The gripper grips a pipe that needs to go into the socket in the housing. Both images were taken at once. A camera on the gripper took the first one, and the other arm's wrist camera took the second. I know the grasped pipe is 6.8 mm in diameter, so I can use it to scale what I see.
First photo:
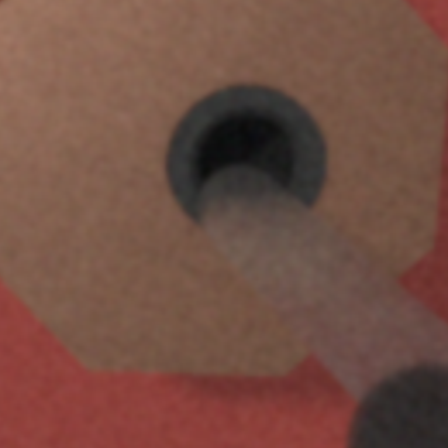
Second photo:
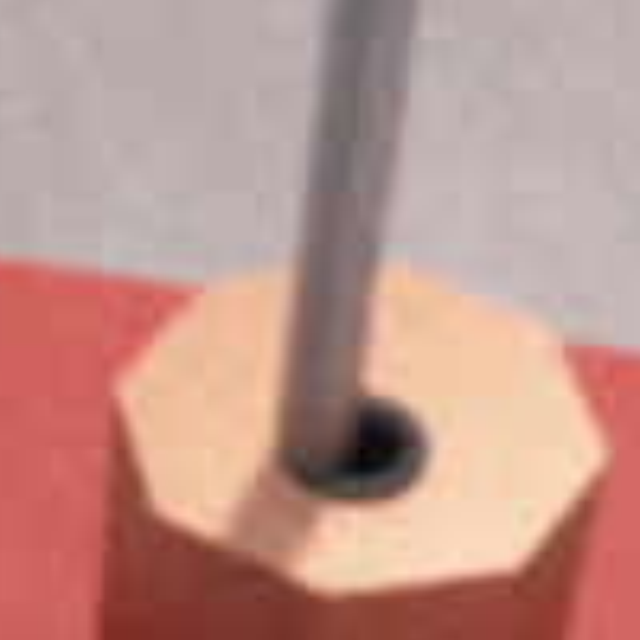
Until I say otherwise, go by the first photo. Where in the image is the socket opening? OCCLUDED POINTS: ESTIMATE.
[248, 164]
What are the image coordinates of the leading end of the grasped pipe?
[239, 207]
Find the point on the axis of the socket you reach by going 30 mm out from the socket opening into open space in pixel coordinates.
[360, 260]
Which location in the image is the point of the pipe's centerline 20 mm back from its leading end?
[307, 272]
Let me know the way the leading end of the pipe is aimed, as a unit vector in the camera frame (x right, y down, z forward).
[0.00, -0.15, 0.99]
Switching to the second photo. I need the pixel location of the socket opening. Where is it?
[355, 441]
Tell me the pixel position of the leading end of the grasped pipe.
[313, 440]
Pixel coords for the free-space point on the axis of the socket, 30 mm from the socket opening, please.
[399, 144]
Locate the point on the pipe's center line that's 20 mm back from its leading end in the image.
[339, 248]
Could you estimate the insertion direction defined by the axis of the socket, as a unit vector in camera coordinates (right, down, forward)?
[-0.03, 0.61, 0.79]
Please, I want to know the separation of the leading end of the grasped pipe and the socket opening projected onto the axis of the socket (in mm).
0.1
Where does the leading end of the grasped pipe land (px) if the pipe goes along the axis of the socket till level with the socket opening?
[313, 441]
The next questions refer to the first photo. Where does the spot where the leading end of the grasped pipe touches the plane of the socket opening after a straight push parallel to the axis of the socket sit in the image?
[239, 206]
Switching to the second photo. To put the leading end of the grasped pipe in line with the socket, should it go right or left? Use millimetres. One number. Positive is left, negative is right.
-3.4
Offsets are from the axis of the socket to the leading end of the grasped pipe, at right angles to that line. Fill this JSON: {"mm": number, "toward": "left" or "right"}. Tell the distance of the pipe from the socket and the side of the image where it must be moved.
{"mm": 3.4, "toward": "right"}
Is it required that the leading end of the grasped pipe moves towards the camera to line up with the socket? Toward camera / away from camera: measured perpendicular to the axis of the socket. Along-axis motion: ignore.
No
